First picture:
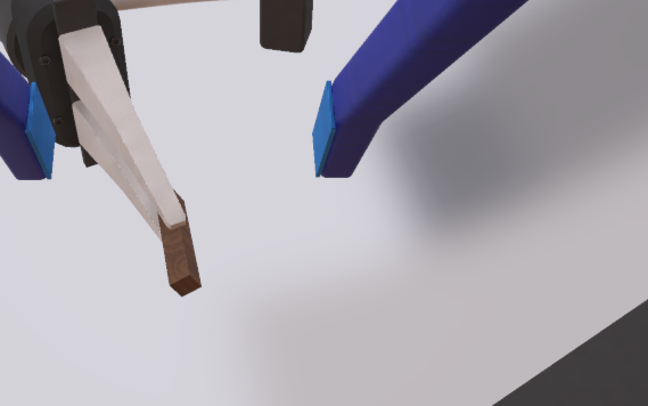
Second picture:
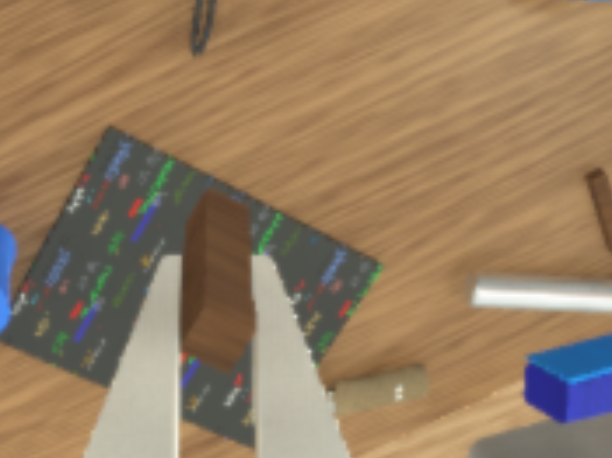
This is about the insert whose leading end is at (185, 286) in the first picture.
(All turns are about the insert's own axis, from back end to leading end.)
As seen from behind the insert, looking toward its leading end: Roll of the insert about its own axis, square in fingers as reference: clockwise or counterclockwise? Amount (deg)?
Clockwise, 28.0°
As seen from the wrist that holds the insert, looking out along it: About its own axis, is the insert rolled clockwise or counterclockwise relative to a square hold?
Clockwise
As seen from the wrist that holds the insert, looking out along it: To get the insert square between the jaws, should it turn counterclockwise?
Yes
